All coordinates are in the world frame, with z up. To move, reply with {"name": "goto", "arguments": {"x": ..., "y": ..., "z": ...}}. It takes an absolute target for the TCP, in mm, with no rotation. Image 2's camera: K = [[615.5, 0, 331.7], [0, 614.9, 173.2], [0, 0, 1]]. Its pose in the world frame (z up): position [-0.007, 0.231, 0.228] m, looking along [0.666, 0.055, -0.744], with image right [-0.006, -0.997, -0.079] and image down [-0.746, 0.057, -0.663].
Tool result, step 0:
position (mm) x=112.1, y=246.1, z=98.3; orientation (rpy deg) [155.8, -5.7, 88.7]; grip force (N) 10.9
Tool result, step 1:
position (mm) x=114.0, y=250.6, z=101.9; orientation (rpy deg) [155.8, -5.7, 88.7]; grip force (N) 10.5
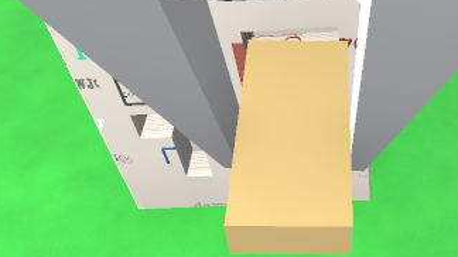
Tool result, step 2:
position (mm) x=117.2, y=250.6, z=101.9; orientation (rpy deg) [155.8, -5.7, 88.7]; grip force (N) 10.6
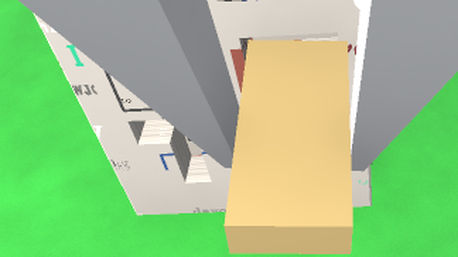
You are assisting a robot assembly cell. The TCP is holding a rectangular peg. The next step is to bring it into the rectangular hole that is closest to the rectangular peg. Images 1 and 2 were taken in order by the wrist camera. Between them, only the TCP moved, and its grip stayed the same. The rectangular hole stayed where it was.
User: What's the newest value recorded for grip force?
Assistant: 10.6 N

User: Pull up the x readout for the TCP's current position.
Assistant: 117.2

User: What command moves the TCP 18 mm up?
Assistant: {"name": "goto", "arguments": {"x": 117.2, "y": 250.6, "z": 119.9}}
